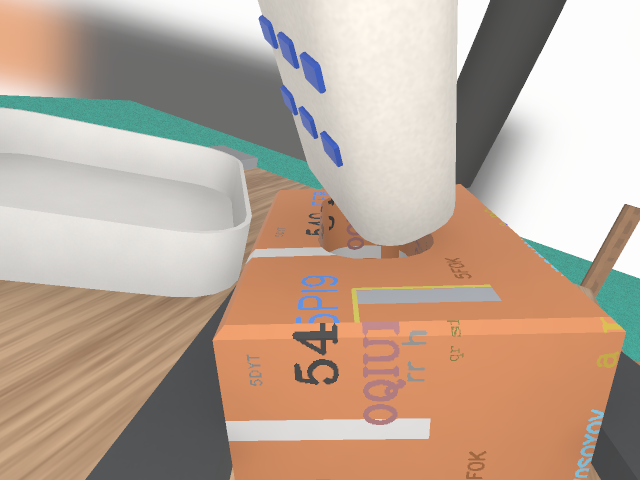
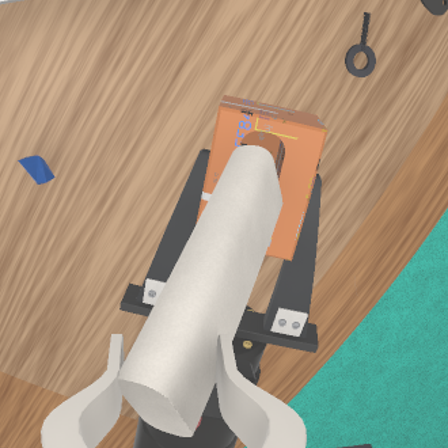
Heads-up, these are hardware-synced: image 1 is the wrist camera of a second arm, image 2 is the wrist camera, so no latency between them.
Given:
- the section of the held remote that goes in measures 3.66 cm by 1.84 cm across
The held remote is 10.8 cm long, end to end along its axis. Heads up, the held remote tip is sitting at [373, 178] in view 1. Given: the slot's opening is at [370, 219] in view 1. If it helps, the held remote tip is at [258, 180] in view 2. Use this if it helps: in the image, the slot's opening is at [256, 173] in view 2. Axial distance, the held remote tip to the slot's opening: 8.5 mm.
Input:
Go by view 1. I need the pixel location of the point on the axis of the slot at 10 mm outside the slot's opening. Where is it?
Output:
[370, 170]
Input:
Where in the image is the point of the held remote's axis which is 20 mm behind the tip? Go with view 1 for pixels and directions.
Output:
[357, 83]
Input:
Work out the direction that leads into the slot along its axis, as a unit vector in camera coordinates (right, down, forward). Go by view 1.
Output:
[0.04, 0.93, 0.37]
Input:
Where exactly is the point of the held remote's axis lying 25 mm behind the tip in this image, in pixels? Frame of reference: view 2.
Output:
[241, 220]
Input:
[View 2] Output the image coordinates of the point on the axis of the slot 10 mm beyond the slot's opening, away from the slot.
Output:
[256, 180]
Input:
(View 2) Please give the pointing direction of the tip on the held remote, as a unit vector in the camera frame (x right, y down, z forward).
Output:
[0.41, -0.68, 0.60]
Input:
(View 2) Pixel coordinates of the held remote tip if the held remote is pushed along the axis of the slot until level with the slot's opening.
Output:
[257, 174]
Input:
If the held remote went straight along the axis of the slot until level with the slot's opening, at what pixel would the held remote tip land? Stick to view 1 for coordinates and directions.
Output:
[372, 219]
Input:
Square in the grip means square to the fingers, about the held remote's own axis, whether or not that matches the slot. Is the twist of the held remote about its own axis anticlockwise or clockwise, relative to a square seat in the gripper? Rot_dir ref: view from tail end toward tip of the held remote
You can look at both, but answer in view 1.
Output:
Anticlockwise
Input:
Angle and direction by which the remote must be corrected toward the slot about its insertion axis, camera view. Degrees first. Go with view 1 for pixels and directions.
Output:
21° clockwise
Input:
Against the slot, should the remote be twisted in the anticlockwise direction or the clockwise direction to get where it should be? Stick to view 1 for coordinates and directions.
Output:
clockwise
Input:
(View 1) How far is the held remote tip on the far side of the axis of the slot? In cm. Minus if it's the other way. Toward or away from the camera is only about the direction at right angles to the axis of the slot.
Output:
0.0
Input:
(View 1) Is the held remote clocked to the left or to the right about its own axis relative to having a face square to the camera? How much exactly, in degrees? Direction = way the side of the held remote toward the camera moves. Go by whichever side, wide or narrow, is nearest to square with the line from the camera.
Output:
22 deg right
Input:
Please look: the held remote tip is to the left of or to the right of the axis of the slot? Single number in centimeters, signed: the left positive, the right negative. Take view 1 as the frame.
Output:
-0.1
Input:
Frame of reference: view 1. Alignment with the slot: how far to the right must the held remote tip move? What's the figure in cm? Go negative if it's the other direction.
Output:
-0.1
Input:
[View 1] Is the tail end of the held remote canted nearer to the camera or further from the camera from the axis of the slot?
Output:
Nearer
